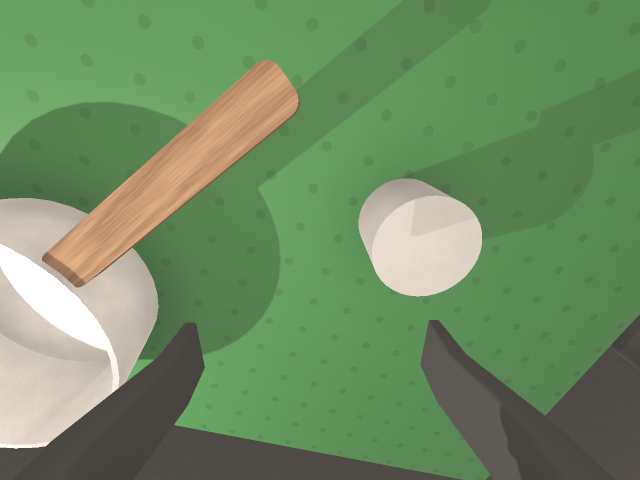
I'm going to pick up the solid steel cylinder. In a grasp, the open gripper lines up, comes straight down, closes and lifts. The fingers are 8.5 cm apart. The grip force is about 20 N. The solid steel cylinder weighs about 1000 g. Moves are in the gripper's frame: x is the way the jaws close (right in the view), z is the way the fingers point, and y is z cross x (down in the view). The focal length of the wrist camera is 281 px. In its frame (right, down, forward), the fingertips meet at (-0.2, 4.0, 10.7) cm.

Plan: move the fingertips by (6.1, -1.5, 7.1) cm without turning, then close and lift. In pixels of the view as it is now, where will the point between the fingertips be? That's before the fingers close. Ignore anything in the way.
(415, 238)

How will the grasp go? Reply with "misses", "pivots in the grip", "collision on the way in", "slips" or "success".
success
